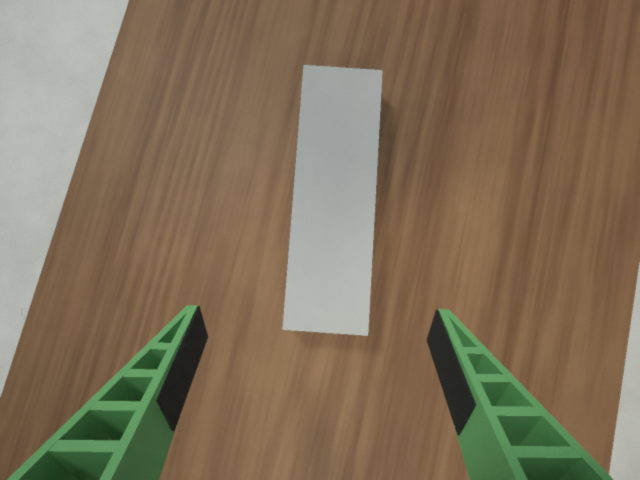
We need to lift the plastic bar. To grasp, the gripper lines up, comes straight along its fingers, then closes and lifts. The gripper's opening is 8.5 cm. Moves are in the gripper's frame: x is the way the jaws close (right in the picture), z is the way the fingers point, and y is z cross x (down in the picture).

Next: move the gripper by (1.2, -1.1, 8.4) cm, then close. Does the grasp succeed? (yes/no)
yes

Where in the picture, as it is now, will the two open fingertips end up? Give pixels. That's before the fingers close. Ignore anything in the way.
(266, 195) and (415, 198)

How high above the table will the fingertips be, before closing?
1.1 cm
